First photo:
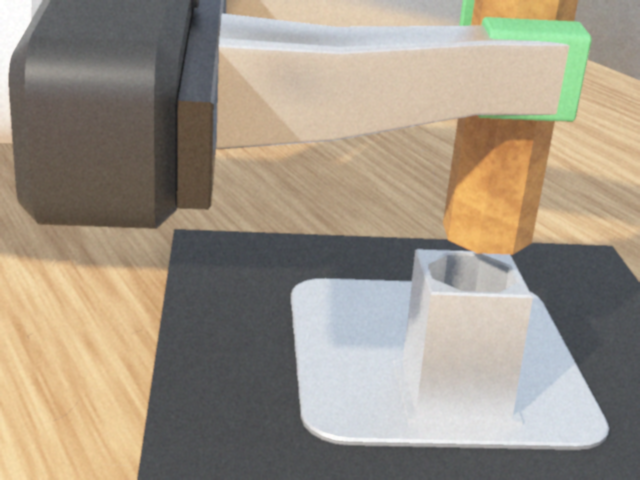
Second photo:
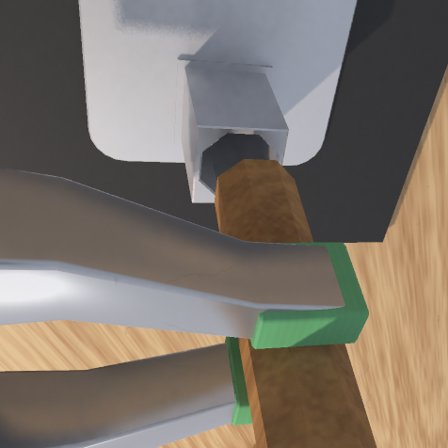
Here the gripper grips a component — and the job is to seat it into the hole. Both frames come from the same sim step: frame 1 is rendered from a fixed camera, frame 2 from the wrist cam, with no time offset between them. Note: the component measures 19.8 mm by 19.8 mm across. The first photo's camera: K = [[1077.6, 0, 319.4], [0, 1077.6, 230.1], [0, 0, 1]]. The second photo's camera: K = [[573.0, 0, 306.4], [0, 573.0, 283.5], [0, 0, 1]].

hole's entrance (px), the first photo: [472, 271]
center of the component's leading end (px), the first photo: [486, 232]
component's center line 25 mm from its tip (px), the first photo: [503, 135]
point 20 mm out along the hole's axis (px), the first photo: [483, 194]
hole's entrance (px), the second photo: [239, 168]
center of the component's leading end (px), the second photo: [254, 190]
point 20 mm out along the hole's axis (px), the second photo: [252, 214]
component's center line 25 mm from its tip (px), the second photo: [271, 262]
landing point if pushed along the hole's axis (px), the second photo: [247, 167]
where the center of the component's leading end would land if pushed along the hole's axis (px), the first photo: [481, 271]

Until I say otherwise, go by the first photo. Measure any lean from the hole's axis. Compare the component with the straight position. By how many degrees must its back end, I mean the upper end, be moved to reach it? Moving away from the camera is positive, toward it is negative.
+5.4°

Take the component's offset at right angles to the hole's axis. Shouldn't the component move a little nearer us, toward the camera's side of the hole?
Yes

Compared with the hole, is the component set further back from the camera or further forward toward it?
Further back

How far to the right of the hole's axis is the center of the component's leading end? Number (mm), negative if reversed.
2

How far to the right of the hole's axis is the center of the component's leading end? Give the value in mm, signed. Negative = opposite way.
2

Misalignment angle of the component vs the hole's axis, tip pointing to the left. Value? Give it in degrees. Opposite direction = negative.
1.1

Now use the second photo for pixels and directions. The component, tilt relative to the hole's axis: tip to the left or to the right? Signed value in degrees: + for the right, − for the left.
2.2

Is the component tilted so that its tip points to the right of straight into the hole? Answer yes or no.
yes
